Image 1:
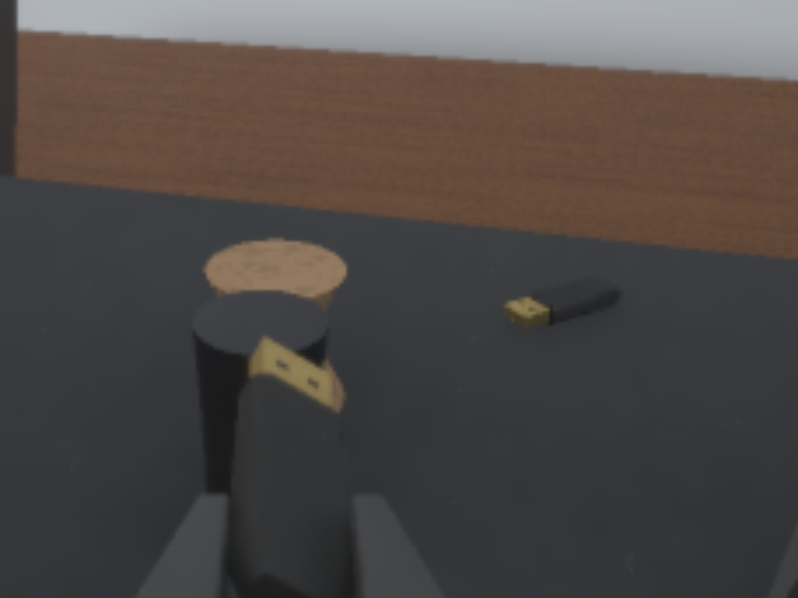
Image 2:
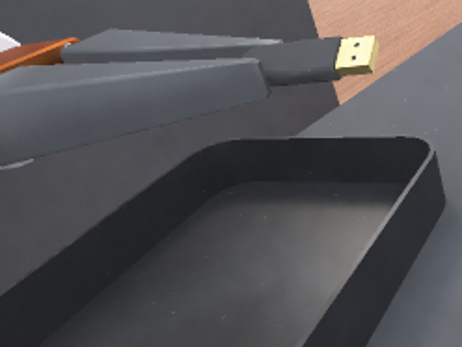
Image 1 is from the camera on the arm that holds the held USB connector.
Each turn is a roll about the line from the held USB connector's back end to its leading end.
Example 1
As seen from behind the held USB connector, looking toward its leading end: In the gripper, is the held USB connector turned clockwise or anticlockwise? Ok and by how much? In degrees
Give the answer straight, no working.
30° clockwise
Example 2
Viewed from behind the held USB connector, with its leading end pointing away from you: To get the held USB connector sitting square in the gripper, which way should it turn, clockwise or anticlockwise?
anticlockwise
